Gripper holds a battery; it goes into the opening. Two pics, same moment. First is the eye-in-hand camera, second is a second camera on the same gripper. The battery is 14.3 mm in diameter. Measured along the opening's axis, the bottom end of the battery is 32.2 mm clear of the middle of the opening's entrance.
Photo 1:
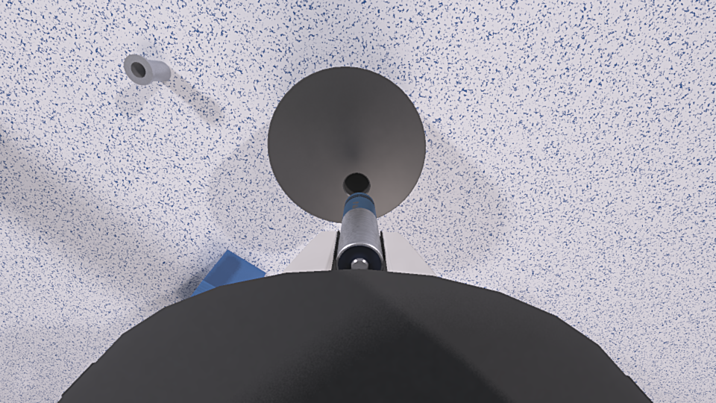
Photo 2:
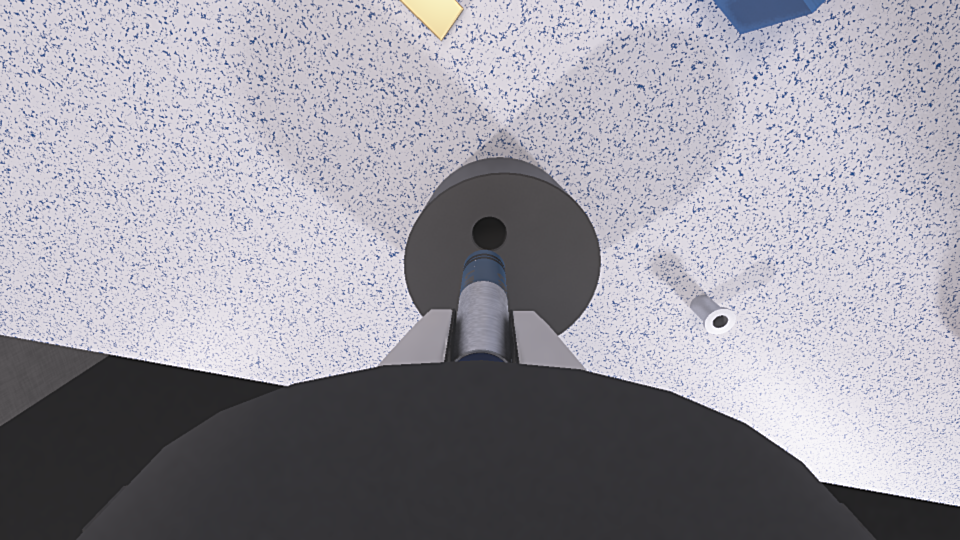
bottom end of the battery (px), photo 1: [359, 206]
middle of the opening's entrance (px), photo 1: [356, 185]
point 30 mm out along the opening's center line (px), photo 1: [355, 207]
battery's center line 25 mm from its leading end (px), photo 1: [359, 229]
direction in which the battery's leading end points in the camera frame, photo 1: [0.01, -0.32, 0.95]
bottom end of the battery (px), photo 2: [484, 267]
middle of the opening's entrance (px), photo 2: [489, 234]
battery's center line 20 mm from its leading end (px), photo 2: [483, 300]
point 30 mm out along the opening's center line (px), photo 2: [490, 261]
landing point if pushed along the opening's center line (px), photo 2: [484, 237]
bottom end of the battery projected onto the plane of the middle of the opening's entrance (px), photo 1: [360, 183]
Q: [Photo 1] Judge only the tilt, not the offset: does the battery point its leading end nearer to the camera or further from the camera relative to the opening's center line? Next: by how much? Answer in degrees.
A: 5° further
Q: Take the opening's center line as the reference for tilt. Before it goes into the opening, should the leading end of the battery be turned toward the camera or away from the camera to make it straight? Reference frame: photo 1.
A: toward
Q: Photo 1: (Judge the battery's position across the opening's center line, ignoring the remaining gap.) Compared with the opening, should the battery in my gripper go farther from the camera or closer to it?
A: It should go farther from the camera.
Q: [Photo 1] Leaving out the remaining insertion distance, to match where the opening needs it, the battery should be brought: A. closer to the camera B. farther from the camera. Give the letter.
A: B
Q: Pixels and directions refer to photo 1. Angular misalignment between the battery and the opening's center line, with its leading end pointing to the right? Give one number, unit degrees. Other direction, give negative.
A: 0
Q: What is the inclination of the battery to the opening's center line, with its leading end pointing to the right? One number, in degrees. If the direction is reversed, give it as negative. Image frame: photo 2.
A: 1
